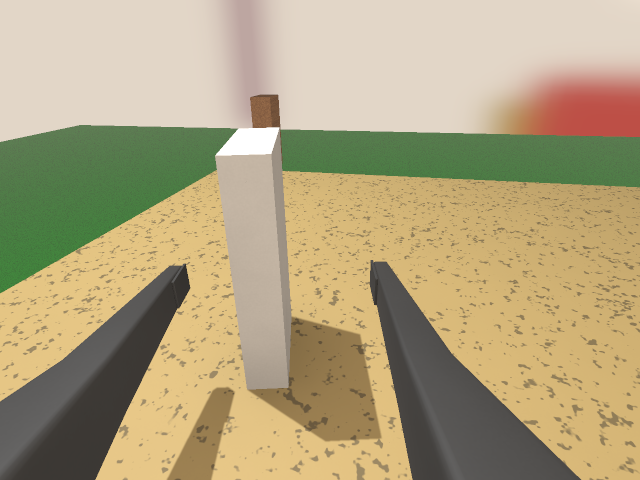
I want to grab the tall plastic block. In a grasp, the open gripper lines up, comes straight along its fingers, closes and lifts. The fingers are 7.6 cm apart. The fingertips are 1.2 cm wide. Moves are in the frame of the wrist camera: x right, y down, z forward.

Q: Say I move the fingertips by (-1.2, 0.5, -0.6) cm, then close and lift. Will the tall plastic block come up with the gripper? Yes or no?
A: Yes
